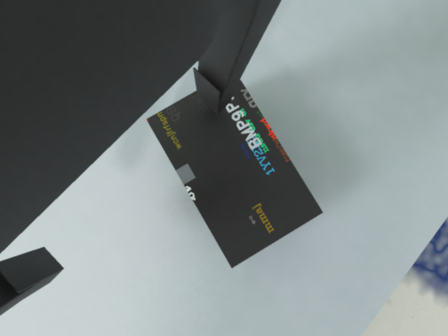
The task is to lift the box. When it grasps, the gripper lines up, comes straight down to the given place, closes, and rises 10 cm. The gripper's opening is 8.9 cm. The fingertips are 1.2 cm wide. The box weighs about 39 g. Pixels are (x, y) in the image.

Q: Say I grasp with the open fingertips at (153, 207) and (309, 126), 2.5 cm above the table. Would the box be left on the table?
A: No.
